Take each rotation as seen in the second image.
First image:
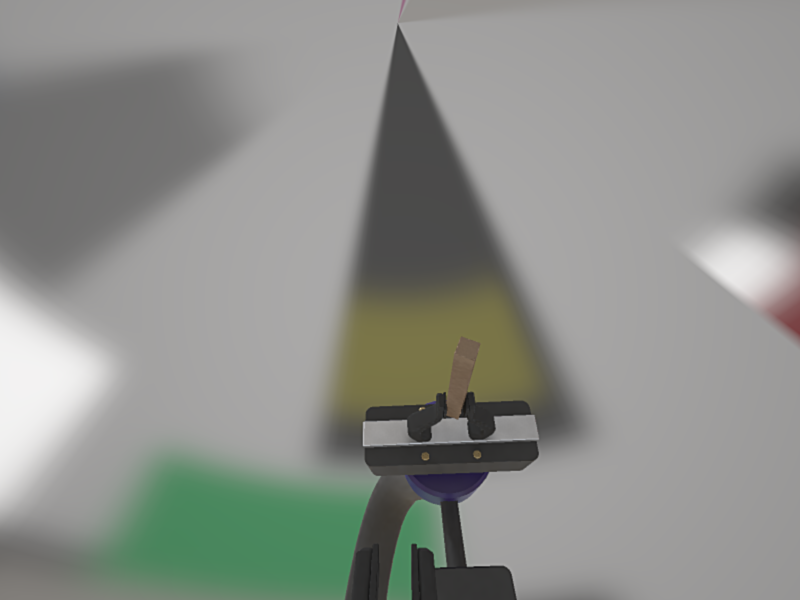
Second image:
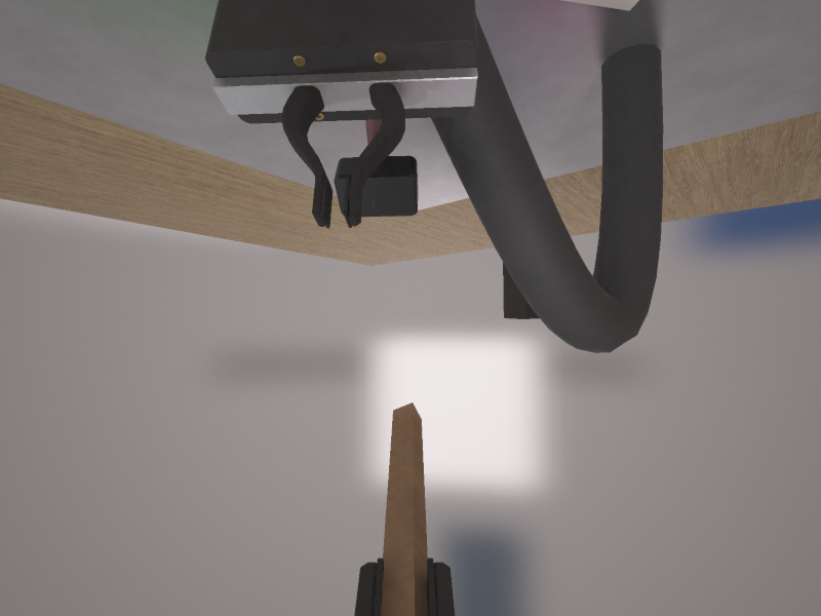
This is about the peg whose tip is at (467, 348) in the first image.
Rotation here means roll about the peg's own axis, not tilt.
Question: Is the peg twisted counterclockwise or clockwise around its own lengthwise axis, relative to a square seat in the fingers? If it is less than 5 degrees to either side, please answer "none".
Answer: counterclockwise
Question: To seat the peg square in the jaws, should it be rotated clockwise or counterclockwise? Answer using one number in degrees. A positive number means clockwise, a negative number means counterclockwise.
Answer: 25
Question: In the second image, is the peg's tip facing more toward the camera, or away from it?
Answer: away
